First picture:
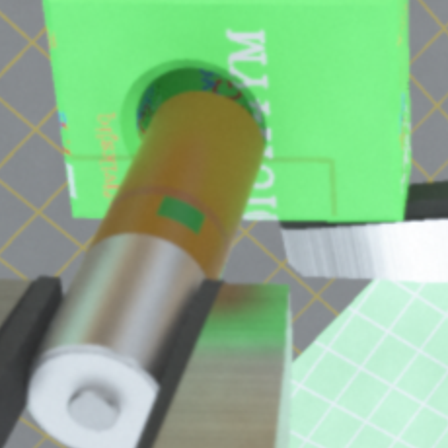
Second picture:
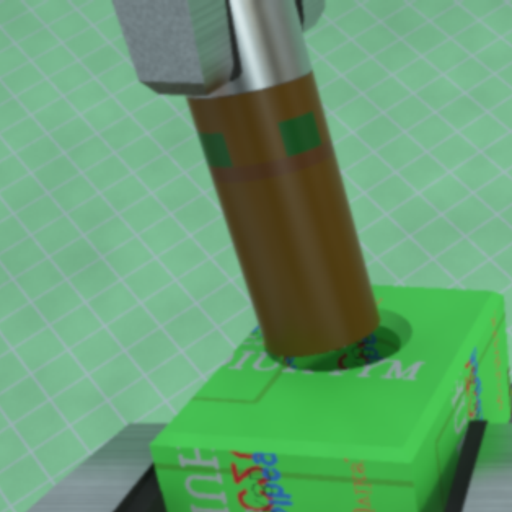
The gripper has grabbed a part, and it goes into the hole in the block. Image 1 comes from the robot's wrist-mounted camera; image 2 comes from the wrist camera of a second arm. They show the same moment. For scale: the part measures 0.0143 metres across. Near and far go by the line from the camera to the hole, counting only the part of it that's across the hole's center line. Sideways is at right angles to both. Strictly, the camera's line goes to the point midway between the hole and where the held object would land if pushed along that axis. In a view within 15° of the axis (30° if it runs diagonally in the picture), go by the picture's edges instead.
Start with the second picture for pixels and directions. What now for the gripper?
Tilt the part's tail end 7 degrees to the right and 7 degrees toward the viewer, pivoting on its leading end. Shift the part 0.0017 m to the right and 0.0013 m away from the viewer. Then slide it straight in.
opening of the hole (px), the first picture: (193,129)
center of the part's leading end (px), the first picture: (207,141)
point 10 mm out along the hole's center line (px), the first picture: (177,160)
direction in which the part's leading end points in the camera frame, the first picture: [0.07, -0.61, 0.79]
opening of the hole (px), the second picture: (339,337)
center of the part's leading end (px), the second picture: (324,334)
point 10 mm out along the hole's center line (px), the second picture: (327,263)
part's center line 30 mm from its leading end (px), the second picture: (251,90)
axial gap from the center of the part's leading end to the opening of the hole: 0.0012 m
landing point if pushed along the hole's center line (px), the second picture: (325,343)
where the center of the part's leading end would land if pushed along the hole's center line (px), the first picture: (209,137)

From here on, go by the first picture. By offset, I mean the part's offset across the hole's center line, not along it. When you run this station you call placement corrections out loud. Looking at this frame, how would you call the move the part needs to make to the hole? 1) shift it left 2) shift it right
1

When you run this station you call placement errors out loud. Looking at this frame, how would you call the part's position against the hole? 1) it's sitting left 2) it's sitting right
2
